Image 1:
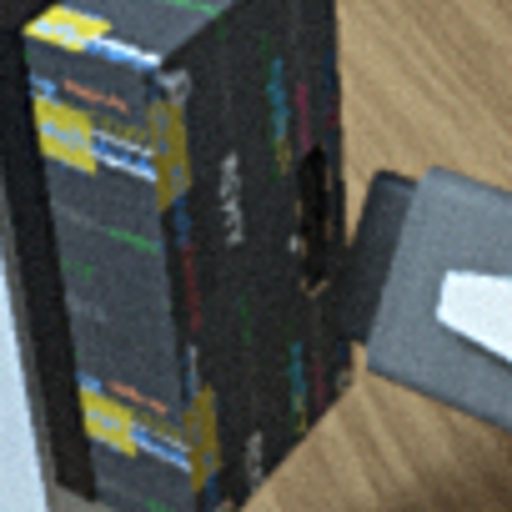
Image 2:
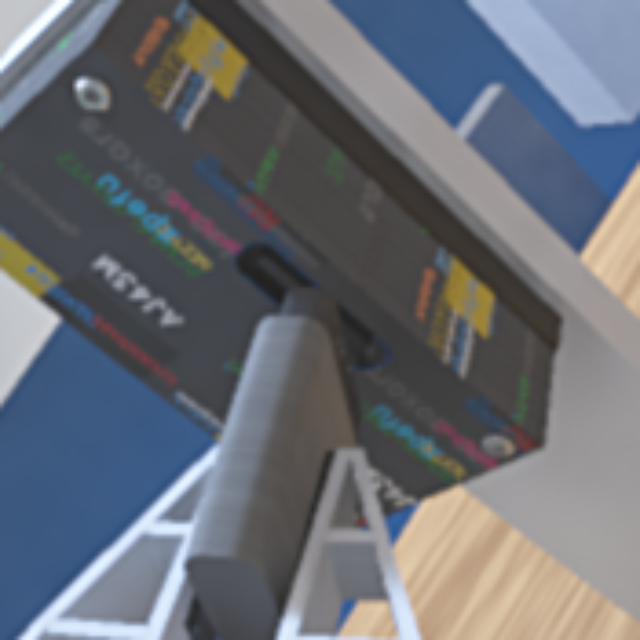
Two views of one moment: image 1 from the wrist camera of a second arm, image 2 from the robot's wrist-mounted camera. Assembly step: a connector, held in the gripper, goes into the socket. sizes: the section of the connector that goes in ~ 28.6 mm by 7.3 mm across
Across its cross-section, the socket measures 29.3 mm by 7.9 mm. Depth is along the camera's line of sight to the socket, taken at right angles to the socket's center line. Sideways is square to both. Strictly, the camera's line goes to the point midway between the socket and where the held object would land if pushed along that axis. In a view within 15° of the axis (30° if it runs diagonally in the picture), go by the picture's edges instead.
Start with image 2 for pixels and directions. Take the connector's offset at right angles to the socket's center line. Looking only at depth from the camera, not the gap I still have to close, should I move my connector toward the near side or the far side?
Toward the near side.

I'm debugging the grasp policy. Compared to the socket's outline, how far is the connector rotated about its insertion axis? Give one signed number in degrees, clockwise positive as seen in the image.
36°

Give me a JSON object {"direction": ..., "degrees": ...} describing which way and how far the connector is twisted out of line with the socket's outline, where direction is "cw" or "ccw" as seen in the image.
{"direction": "cw", "degrees": 36}

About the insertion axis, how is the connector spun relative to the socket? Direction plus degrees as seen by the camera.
CW 36°

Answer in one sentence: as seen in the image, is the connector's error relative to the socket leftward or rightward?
Its error is rightward.
